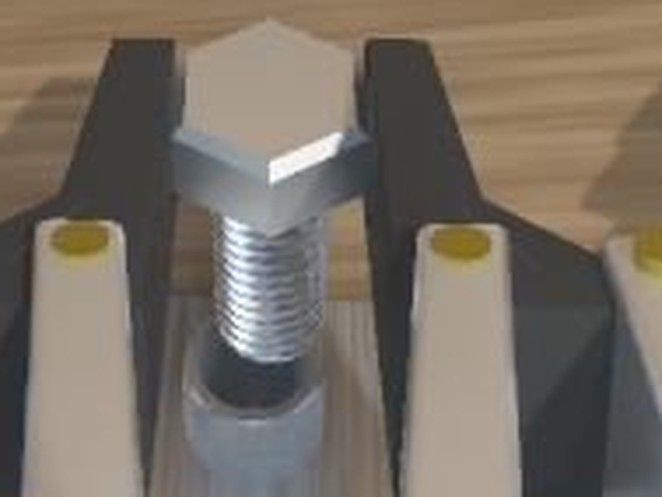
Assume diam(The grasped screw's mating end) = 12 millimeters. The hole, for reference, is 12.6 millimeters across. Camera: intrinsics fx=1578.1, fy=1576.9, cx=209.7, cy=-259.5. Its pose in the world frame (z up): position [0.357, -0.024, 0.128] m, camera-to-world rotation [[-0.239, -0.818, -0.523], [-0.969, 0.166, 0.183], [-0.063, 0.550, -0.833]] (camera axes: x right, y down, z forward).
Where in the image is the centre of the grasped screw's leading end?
[270, 318]
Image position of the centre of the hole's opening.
[253, 358]
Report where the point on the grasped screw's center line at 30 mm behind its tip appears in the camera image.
[270, 126]
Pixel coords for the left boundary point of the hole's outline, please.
[196, 358]
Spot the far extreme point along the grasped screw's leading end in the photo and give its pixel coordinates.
[269, 274]
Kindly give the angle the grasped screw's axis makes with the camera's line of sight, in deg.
37°
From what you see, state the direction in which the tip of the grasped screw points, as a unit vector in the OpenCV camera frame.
[0.02, 0.83, 0.55]
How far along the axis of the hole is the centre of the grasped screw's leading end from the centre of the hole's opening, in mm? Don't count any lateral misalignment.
6 mm
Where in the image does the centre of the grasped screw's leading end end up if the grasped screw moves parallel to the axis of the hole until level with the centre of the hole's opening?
[270, 352]
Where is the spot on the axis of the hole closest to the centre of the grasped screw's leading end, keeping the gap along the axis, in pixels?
[252, 324]
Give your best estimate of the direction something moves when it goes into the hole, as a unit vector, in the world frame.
[-0.98, 0.22, 0.00]
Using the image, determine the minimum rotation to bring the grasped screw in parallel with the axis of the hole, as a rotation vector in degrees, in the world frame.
[0, 0, 0]
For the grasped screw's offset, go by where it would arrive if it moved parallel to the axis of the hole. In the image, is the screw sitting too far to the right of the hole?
Yes
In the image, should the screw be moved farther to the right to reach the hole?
No
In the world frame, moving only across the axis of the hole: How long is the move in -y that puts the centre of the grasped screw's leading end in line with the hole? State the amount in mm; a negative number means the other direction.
-2
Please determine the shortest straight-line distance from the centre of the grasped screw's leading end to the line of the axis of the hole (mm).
2 mm
